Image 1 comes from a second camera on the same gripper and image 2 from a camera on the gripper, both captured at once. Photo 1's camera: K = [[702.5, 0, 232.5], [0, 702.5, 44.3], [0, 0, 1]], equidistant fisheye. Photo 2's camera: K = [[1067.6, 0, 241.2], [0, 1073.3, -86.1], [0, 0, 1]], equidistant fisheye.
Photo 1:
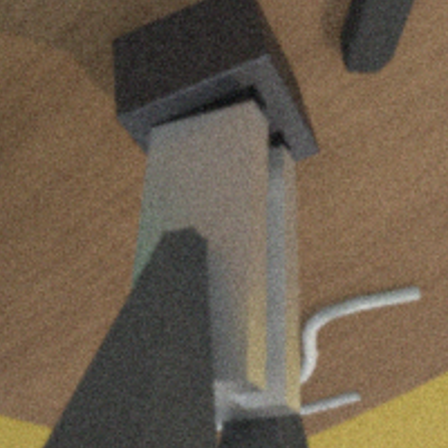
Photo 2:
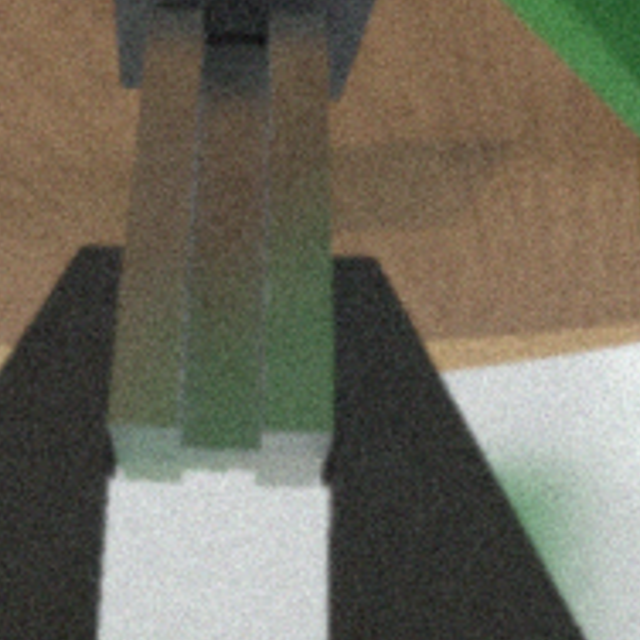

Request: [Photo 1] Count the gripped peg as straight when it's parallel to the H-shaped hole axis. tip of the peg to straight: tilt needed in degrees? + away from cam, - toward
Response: +4°

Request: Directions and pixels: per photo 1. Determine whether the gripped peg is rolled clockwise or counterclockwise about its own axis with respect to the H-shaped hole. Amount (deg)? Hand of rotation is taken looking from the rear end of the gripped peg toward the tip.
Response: 3 deg counterclockwise

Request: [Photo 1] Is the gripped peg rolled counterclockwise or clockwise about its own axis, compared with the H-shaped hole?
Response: counterclockwise

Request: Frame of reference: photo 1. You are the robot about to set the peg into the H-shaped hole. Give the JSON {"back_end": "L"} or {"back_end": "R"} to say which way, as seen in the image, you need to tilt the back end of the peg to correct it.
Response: {"back_end": "R"}

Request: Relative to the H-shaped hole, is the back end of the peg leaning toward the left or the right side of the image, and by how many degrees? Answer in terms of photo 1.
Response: Toward the left side, 11 degrees
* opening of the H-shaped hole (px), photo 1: (223, 137)
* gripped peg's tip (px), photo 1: (225, 146)
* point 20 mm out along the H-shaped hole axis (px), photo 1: (239, 215)
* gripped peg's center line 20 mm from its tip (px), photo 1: (221, 231)
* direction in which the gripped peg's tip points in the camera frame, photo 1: [0.03, -0.71, 0.71]
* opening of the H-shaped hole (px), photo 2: (237, 48)
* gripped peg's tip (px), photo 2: (236, 64)
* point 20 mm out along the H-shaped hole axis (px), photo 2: (231, 190)
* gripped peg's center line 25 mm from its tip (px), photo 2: (229, 230)
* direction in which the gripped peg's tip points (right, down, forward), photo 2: [0.03, -0.71, 0.71]
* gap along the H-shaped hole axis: 2.4 mm
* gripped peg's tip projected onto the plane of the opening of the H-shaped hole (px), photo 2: (237, 47)
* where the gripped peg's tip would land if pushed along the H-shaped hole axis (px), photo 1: (223, 138)
